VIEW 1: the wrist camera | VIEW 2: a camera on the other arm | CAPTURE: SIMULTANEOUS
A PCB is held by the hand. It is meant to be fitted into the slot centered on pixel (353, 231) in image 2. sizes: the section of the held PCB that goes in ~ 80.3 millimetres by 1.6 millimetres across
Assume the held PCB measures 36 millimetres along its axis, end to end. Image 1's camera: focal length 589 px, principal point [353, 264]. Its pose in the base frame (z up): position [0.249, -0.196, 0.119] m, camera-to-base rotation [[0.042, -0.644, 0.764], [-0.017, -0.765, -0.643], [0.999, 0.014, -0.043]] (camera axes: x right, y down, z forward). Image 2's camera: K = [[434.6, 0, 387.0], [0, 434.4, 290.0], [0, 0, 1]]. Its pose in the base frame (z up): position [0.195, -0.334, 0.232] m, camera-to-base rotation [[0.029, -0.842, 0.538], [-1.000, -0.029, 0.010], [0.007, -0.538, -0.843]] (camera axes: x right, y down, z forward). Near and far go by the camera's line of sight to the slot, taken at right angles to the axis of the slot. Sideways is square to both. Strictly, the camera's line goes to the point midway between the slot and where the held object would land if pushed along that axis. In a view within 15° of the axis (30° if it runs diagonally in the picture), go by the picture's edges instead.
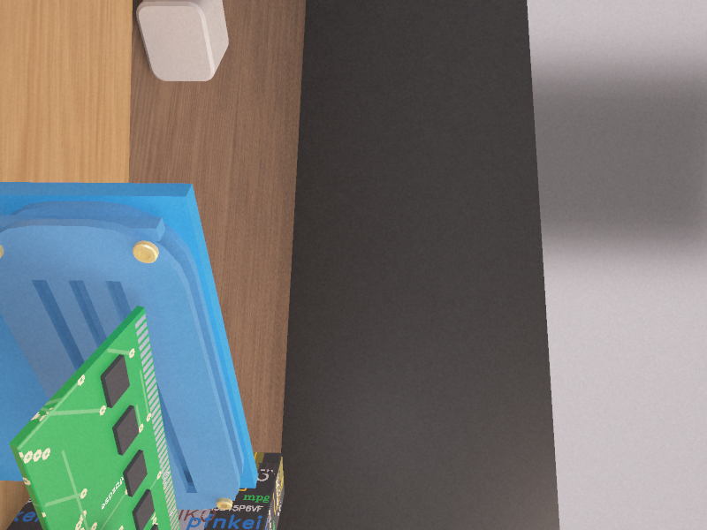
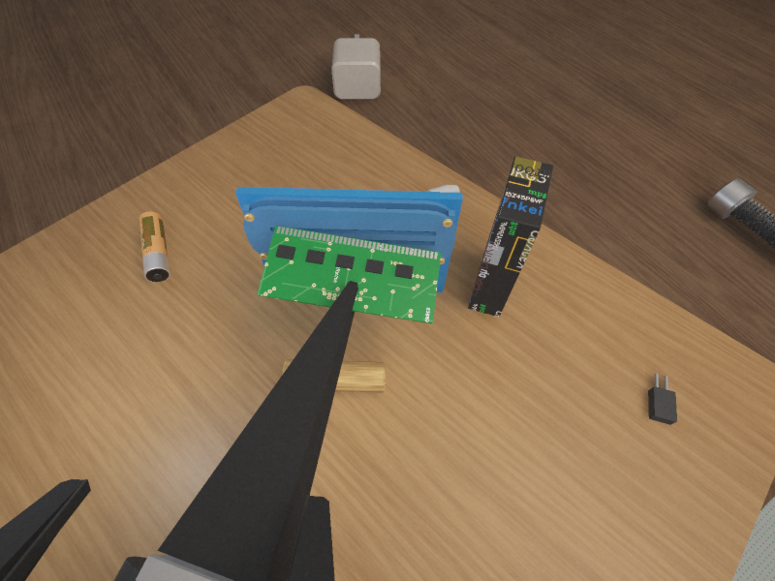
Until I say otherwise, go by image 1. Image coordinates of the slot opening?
[159, 406]
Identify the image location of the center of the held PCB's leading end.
[163, 437]
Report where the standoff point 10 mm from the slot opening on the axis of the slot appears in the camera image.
[146, 442]
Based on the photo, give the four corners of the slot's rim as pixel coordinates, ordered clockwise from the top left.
[105, 282], [120, 283], [196, 492], [186, 491]
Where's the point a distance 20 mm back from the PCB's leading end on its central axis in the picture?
[114, 510]
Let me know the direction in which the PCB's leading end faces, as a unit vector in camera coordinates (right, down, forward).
[0.25, -0.53, 0.81]
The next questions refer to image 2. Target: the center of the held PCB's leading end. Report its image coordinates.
[358, 239]
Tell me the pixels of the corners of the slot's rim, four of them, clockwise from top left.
[270, 227], [435, 231], [435, 235], [272, 231]
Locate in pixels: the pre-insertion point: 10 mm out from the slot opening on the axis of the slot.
[351, 247]
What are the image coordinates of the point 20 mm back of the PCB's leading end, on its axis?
[351, 277]
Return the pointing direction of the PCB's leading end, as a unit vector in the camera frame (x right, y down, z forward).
[0.15, -0.93, 0.35]
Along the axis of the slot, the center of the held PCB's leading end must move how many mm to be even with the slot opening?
7 mm
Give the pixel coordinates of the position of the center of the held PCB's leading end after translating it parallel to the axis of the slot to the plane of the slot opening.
[359, 228]
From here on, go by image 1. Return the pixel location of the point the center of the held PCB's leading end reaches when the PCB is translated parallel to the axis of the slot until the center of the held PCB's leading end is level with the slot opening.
[171, 414]
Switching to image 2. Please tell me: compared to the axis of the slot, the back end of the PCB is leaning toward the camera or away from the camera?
Away
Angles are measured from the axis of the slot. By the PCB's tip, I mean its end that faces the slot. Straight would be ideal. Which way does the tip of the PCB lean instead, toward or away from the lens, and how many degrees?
Toward the lens, 13°
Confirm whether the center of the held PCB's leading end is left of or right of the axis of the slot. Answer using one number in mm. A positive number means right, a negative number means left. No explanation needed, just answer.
3
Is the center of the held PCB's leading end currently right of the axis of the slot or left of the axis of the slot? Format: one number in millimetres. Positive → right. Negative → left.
3
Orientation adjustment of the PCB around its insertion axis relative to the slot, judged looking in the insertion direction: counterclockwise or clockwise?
counterclockwise
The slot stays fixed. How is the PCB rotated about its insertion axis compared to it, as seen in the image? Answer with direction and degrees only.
clockwise 4 degrees
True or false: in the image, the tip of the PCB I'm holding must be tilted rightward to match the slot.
False
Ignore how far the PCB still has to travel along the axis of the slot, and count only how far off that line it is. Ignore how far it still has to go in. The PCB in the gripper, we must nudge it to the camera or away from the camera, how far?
Away from the camera, 2 mm.
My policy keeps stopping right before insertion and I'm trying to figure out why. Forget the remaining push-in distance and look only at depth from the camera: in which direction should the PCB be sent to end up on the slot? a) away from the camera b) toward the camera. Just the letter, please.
a
